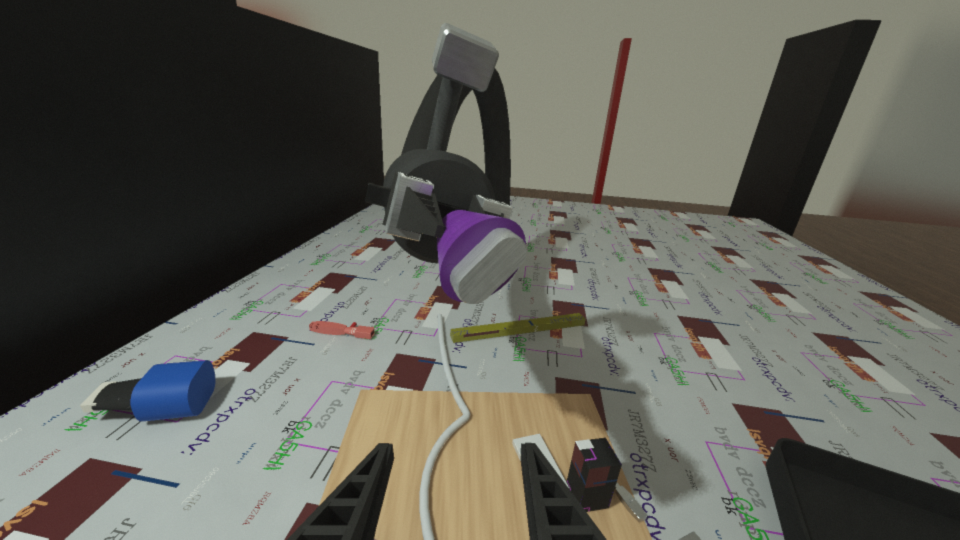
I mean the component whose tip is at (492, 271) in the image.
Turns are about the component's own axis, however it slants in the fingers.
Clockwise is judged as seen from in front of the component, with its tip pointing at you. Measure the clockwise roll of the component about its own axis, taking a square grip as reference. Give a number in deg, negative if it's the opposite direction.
30
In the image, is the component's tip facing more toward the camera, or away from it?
toward
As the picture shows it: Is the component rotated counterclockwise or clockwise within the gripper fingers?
clockwise
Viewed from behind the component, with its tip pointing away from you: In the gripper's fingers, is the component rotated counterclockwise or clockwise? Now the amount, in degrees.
30° counterclockwise
